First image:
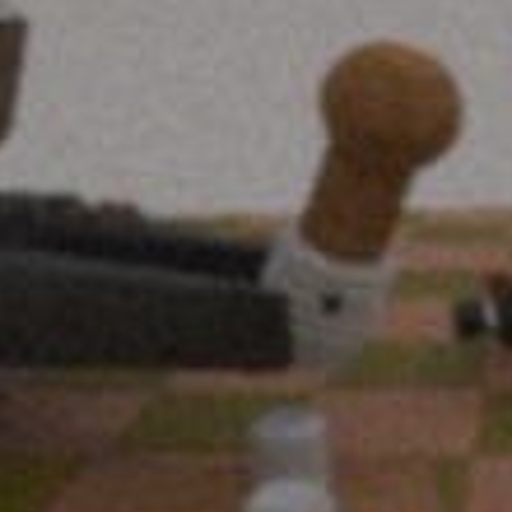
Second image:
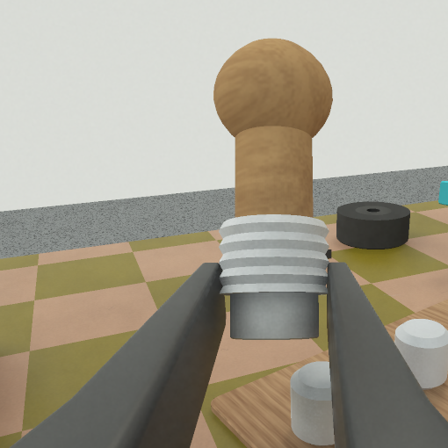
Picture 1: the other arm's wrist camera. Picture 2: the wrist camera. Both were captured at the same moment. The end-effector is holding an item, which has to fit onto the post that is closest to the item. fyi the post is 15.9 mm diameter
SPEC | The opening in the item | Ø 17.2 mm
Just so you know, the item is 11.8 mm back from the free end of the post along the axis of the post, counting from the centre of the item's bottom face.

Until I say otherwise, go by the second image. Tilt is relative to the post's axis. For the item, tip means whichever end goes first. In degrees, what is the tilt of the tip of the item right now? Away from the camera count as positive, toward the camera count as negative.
-27°
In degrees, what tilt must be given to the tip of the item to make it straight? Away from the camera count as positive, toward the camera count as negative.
+27°
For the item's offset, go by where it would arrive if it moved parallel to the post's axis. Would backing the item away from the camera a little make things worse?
No
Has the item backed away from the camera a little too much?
No
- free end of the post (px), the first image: (286, 417)
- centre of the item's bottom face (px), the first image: (302, 346)
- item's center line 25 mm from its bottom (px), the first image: (338, 247)
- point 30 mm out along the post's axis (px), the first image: (273, 276)
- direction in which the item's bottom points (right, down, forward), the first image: [-0.38, 0.81, 0.45]
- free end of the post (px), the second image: (322, 374)
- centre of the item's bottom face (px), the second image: (274, 337)
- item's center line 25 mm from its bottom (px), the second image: (274, 230)
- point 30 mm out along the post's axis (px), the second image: (323, 259)
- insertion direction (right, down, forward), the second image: [0.01, 0.92, 0.39]
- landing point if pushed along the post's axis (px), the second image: (276, 381)
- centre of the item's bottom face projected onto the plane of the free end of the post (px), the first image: (307, 398)
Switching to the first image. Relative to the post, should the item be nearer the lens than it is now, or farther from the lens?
Nearer
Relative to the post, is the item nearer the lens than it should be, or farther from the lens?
Farther
